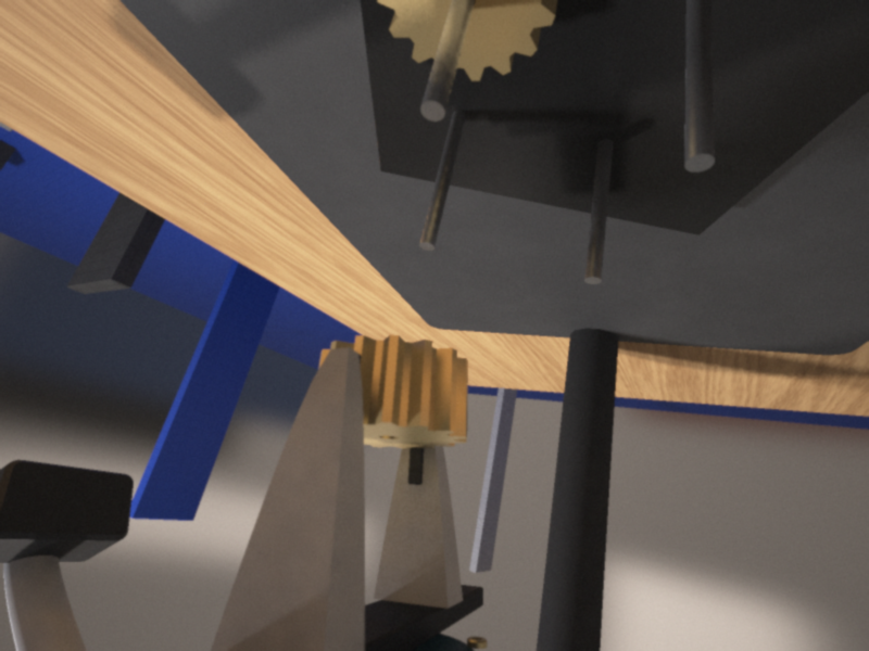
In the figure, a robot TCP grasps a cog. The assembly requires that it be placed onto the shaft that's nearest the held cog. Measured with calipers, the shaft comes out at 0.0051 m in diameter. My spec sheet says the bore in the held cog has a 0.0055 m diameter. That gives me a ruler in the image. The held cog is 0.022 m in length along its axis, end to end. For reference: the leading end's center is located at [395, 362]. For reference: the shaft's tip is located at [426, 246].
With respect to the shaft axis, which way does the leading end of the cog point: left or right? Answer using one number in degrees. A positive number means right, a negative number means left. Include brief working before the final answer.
Leading end at [395, 362]
20 mm back along its center line: [389, 431]
If it were straight, that would be at [378, 430]
The difference has a component of 10.9 px right
At about 3.6 px/mm, that's 10.9 / 3.6 = 3.0 mm
Its tail end leans asin(3.0 / 20) = 9° that way, so its leading end points left
So: -9
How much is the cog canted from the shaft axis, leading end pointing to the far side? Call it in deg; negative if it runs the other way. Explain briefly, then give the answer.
If it were straight, the cog would be seen about 77° from end-on
It's seen about 71° from end-on
Its tail end leans 77 - 71 = 6° to the near side, so its leading end points to the far side
So: +6
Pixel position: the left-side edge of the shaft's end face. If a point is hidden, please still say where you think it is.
[419, 244]
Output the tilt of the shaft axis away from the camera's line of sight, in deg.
61
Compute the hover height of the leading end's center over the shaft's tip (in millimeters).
40.3
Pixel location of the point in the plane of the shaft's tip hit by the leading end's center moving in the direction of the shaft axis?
[424, 246]
